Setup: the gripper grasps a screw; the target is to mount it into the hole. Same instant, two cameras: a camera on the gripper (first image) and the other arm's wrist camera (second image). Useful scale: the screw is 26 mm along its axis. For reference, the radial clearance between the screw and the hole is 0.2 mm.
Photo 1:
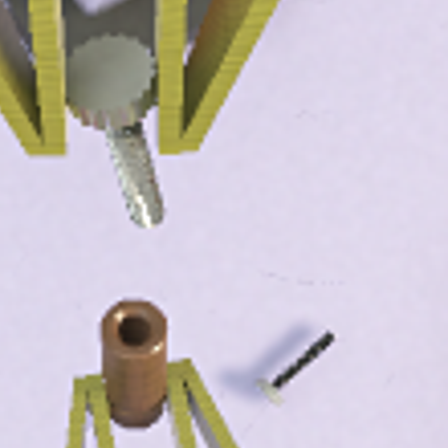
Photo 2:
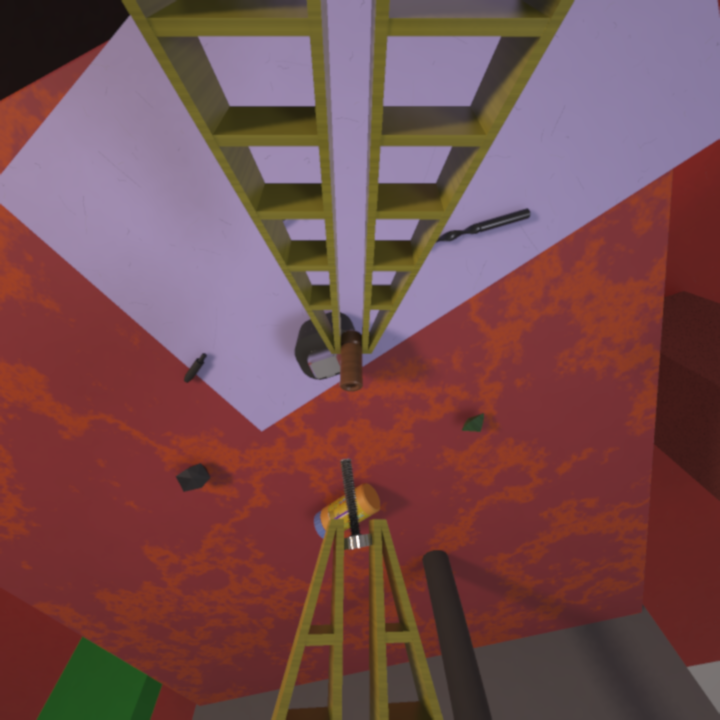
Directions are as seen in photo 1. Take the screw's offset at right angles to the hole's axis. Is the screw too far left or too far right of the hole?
right

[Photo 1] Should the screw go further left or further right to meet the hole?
left

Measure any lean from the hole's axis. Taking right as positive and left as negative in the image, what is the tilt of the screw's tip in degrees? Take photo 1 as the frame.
9°
